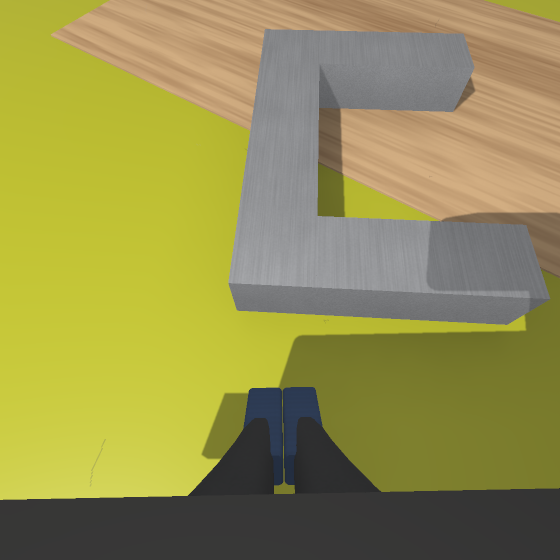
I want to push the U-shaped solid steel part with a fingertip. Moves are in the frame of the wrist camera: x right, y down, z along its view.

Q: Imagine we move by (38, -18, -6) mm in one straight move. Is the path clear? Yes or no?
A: Yes

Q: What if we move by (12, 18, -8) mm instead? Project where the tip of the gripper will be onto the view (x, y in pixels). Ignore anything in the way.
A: (323, 472)

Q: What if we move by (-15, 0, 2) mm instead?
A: (234, 398)
